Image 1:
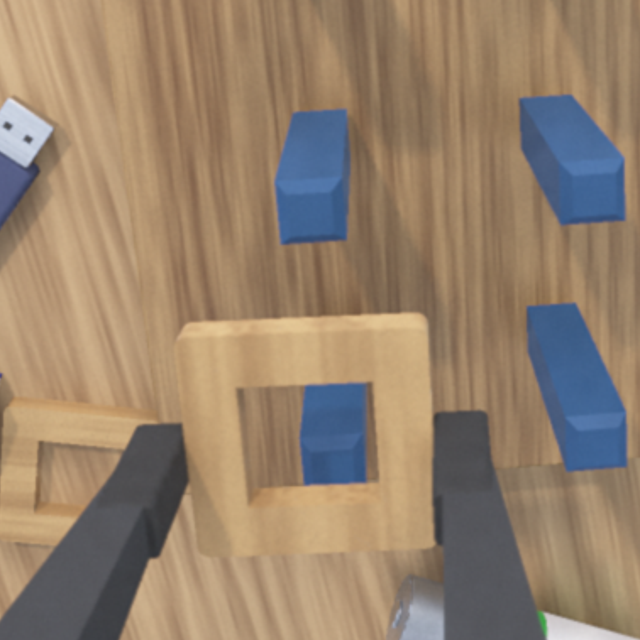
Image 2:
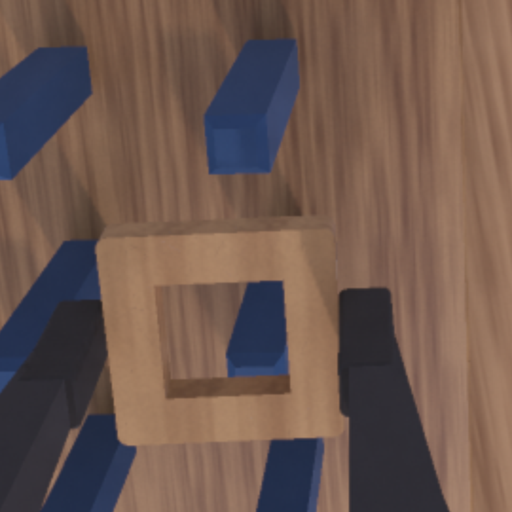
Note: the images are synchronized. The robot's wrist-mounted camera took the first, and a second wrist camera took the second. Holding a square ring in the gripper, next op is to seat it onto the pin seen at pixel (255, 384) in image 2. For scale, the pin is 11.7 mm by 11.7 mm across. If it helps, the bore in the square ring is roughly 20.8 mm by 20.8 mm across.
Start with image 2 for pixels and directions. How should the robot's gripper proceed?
Tilt the square ring's tail end 3° left, pivoting on its leading end. Move the square ring 8.0 mm right and 26.4 mm away from the camera. Then push it straight on.
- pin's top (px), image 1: [310, 214]
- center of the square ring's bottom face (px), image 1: [313, 427]
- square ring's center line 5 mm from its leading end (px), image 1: [310, 443]
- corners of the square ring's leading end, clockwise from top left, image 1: [180, 322], [427, 311], [438, 527], [205, 537]
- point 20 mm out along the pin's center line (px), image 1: [304, 253]
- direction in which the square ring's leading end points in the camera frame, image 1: [-0.01, -0.28, 0.96]
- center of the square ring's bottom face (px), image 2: [227, 322]
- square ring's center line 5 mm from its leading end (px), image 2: [224, 337]
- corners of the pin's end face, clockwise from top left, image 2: [234, 367], [273, 366], [276, 401], [238, 401]
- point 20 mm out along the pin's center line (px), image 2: [240, 446]
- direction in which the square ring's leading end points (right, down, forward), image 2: [-0.01, -0.28, 0.96]
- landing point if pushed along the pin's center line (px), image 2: [248, 256]
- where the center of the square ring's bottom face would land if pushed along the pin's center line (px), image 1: [319, 360]
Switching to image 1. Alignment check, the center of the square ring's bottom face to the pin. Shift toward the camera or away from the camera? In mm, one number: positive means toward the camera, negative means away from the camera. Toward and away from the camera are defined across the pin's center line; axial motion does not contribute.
27.2
